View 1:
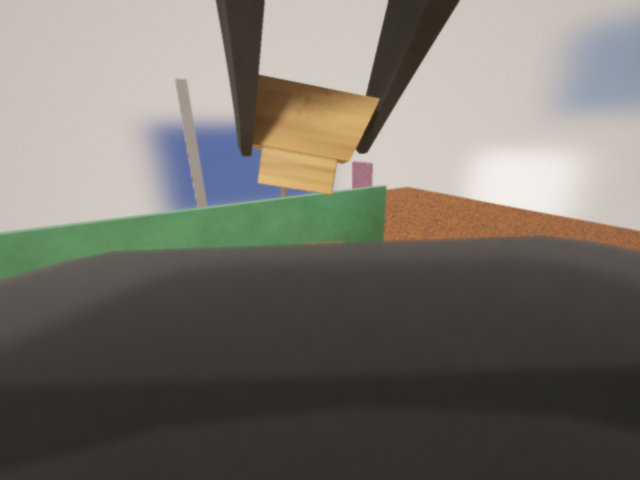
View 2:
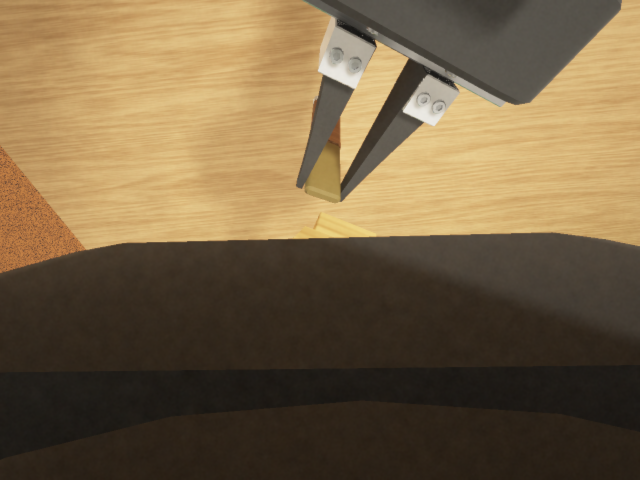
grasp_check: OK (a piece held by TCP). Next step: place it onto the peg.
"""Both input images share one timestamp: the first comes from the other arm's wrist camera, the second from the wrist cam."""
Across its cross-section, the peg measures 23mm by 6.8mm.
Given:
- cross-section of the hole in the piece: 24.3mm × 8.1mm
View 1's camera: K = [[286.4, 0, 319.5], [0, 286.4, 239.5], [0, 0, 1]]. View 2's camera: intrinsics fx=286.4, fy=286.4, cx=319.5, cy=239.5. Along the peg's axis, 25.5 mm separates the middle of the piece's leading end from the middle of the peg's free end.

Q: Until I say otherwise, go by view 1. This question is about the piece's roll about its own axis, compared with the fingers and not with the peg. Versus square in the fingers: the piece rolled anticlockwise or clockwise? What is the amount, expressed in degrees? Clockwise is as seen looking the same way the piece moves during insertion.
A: 20 degrees clockwise
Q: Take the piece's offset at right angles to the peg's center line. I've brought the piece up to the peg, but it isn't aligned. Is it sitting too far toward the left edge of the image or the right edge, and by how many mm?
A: The left edge, 12.3 mm
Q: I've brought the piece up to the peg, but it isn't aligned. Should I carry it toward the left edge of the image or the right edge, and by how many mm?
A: The right edge, 12.3 mm
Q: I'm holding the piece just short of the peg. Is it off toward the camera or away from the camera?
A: It's off toward the camera.
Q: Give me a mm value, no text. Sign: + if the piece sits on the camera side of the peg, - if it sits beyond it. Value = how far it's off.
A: 2.1
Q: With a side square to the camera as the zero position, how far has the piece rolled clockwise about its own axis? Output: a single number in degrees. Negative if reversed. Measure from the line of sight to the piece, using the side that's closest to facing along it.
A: 0
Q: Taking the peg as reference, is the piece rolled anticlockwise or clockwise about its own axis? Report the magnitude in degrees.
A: 5 degrees anticlockwise
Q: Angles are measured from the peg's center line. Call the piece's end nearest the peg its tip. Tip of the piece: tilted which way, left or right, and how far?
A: 11° to the left
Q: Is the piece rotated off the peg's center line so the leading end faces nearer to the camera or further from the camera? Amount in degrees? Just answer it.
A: 1 degree further
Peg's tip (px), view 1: [324, 242]
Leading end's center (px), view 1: [295, 188]
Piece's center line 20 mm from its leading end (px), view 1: [301, 143]
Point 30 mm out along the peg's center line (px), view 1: [321, 178]
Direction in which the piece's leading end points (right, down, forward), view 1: [-0.16, 0.97, 0.17]
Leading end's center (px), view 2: [343, 232]
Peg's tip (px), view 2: [322, 196]
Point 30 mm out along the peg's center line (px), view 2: [320, 235]
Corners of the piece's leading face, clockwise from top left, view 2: [320, 211], [377, 233], [364, 251], [311, 230]
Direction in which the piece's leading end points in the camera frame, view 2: [0.21, -0.70, 0.69]
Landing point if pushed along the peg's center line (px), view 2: [343, 200]
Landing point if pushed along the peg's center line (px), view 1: [298, 244]
